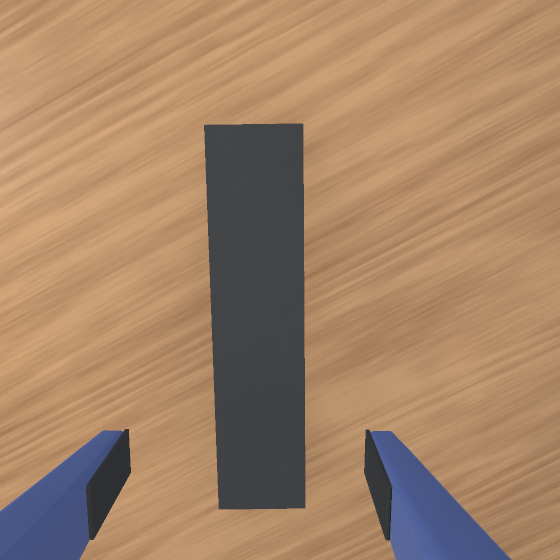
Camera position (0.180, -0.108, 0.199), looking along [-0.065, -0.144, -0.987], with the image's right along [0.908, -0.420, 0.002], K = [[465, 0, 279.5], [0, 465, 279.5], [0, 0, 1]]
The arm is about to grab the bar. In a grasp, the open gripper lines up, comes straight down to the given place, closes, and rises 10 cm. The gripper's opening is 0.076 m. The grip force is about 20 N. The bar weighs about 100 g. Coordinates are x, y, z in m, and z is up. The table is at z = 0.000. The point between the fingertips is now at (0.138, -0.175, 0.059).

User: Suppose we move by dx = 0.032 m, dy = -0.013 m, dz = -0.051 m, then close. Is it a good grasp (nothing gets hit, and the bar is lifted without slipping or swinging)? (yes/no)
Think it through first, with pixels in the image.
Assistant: Open fingertips: (247, 385) and (423, 386)
Their height above the table: 0.008 m
Way in: a finger hits the bar at (244, 379).
Answer: no
